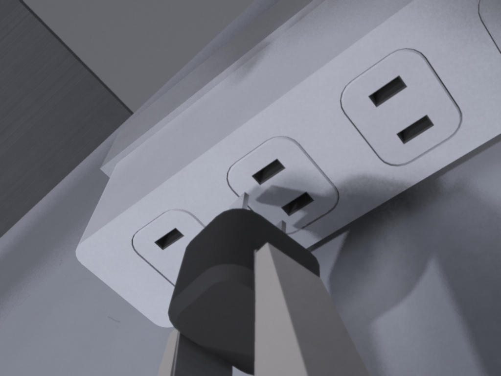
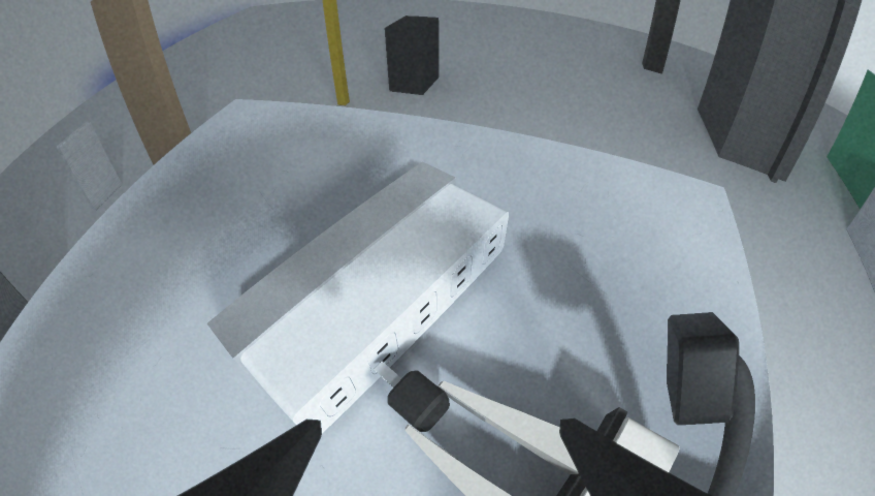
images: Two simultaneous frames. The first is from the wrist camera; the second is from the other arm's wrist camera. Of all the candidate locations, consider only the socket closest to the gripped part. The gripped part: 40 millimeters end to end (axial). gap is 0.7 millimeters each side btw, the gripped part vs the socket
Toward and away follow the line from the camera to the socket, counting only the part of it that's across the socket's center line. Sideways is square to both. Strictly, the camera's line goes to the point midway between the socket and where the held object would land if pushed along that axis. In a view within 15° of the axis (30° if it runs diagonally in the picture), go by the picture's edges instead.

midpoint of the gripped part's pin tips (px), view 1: (258, 214)
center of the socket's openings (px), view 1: (283, 188)
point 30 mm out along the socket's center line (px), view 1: (286, 261)
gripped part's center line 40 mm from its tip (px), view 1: (243, 329)
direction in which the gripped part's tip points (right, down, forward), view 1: [0.09, -0.53, 0.84]
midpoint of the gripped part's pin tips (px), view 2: (381, 368)
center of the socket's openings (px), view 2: (383, 353)
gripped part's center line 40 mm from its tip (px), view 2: (435, 415)
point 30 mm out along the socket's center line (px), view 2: (424, 385)
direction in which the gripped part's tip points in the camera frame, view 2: [-0.74, -0.47, 0.48]
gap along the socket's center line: 5.5 mm
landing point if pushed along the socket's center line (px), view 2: (374, 363)
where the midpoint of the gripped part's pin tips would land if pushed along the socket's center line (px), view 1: (258, 202)
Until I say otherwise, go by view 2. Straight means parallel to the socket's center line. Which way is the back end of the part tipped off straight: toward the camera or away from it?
The back end is tipped toward the camera.
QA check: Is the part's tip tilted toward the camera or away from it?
The tip is tilted 2° away from the camera.
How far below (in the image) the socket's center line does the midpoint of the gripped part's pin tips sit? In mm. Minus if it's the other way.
7.5
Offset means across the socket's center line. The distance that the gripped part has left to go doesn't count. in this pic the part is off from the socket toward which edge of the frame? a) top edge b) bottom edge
b
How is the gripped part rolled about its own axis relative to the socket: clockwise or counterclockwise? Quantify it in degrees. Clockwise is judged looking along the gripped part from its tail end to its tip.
counterclockwise, 11°
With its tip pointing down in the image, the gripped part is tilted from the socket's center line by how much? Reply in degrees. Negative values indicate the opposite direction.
-2
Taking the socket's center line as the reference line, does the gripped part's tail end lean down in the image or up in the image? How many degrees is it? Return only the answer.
down, 2°
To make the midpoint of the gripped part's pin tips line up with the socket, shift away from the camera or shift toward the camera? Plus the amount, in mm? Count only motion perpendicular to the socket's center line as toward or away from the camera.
away, 2.7 mm
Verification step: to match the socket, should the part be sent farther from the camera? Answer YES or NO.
YES
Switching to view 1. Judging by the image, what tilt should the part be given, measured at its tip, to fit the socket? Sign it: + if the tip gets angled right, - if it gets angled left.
-3°
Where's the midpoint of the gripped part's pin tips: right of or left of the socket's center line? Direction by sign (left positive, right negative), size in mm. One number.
6.7
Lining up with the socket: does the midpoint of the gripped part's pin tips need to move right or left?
right
